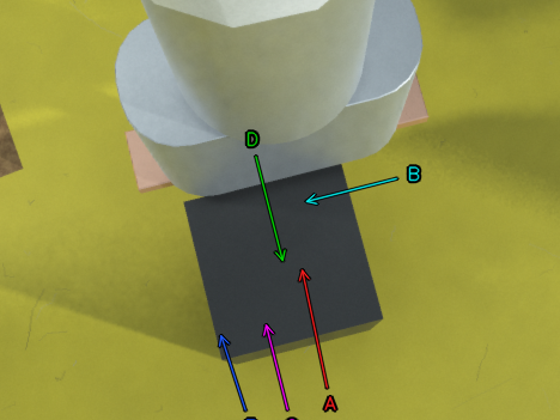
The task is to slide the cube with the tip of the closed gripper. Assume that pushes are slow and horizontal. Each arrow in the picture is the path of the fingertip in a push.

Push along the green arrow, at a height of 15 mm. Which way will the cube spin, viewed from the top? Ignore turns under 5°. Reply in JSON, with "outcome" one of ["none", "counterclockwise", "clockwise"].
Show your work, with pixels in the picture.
The push goes from (255, 156) to (282, 260).
In the picture, it goes mostly down.
The center of mass is at (284, 271). Projected to the push's height, it's at (285, 276).
The push's line passes through the center of mass.
Pushing down, through the center of mass, slides it with almost no turn.
Answer: {"outcome": "none"}
